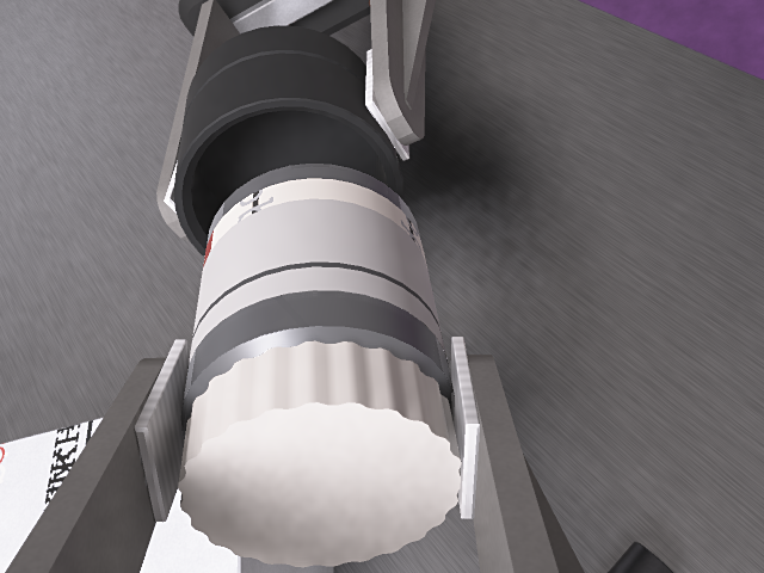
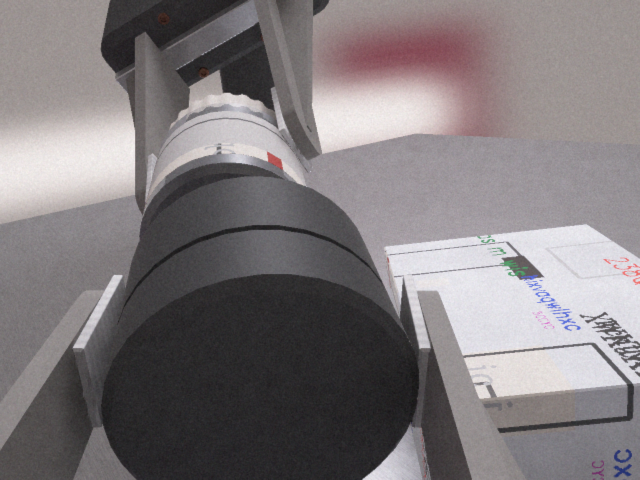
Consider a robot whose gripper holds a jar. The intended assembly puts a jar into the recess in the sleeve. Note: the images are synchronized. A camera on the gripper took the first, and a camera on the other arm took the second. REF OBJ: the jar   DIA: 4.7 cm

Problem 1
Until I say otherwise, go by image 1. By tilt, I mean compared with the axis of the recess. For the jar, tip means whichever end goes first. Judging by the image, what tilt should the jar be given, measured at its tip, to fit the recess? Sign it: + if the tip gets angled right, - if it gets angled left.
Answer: -2.3°
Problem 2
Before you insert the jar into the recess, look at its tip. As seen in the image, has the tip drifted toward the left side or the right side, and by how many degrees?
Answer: The right side, 2.3 degrees
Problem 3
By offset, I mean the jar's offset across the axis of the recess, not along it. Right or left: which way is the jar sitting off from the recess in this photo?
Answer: right
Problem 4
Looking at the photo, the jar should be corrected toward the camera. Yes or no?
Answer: No
